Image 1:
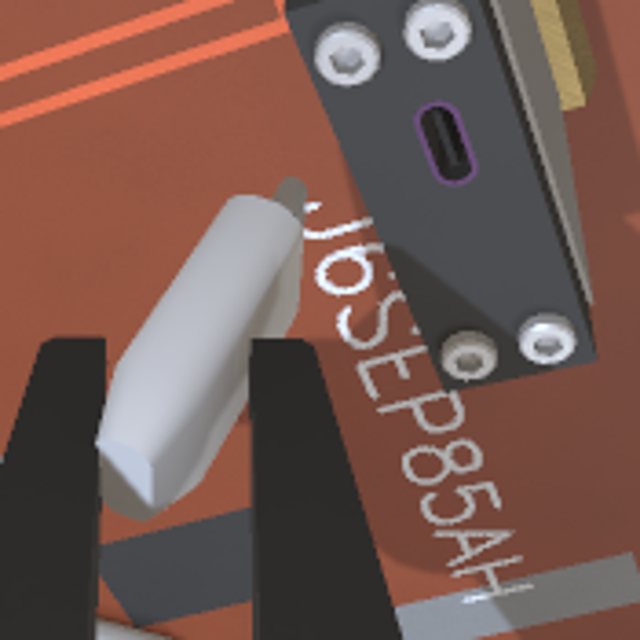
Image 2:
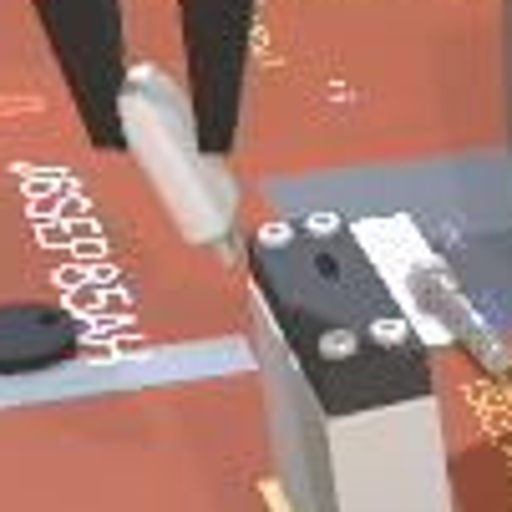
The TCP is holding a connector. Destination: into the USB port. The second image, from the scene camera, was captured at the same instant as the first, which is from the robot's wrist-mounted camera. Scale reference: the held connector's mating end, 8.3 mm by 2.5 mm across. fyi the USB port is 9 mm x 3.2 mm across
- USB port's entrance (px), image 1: (446, 144)
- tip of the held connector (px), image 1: (293, 209)
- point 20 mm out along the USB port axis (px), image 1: (454, 288)
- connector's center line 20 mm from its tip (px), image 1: (203, 354)
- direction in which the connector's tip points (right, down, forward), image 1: [0.42, -0.63, 0.66]
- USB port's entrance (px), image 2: (327, 266)
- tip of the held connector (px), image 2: (234, 254)
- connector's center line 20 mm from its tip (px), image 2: (176, 154)
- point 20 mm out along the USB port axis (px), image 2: (312, 155)
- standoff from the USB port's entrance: 5.3 mm
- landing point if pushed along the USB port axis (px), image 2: (238, 283)
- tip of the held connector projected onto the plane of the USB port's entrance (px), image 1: (296, 174)
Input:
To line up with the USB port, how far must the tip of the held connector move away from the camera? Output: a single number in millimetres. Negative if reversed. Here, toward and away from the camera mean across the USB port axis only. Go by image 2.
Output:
1.6
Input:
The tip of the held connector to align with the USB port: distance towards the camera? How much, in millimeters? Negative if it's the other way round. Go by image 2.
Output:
-1.6
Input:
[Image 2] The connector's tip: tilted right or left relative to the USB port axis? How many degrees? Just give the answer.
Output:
20.0° right
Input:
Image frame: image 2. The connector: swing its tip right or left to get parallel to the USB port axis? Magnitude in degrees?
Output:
20.0° left
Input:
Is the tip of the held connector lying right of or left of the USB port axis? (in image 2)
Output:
left
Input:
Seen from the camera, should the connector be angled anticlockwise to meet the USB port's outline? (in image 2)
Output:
Yes
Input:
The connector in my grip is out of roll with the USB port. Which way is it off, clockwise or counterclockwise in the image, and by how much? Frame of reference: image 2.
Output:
Clockwise, by 23.9°.
